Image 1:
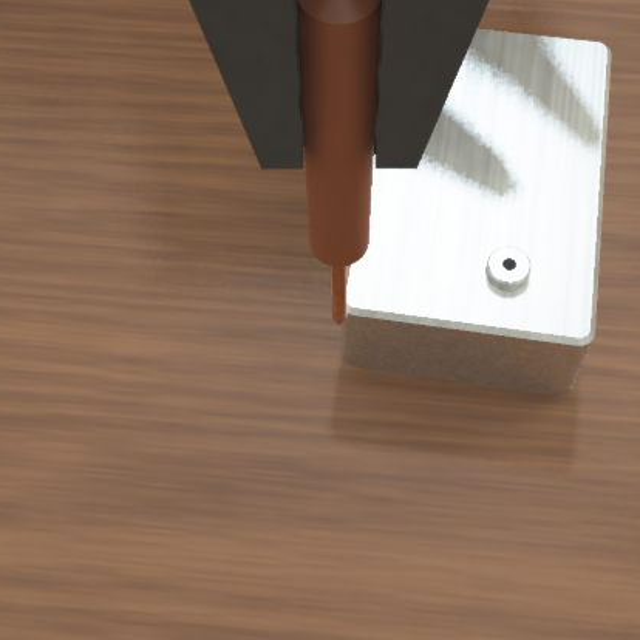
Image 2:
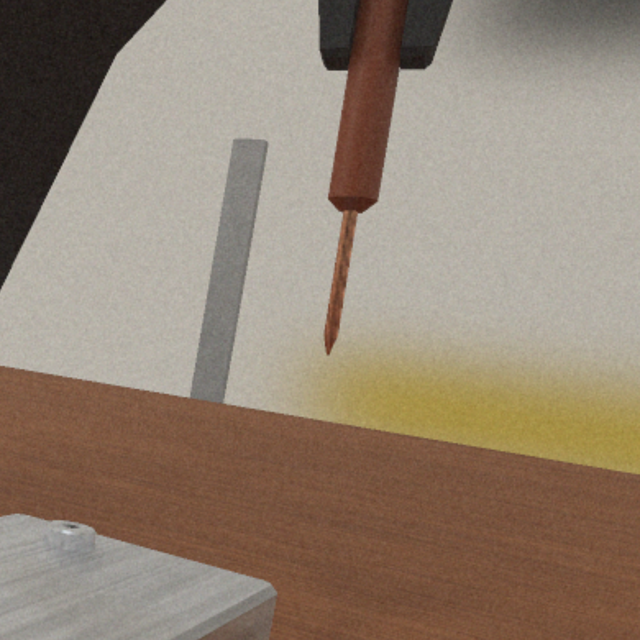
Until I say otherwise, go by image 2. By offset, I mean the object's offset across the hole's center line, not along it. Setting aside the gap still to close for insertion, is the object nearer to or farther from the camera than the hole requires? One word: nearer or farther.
farther
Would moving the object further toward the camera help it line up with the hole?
Yes
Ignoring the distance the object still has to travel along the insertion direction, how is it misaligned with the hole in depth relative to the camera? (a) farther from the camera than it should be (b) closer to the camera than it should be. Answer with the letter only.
a
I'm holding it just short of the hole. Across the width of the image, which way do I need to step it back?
To the left.
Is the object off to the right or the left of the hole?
It's off to the right.
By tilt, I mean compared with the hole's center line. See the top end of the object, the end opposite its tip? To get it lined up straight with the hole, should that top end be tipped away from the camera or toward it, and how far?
Toward the camera, 2 degrees.
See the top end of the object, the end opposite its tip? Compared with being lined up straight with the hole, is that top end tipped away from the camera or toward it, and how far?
Away from the camera, 2 degrees.
